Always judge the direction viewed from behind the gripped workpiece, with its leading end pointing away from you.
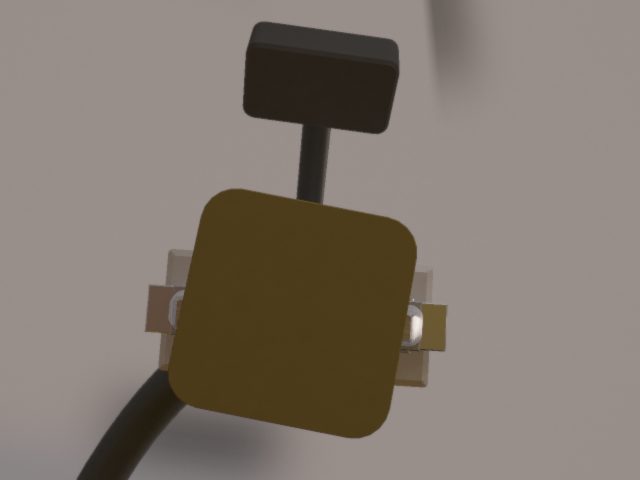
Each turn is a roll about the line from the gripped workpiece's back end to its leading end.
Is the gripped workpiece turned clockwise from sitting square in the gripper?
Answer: no
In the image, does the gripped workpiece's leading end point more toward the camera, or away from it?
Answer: toward
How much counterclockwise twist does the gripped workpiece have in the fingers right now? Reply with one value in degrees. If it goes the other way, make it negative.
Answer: 7
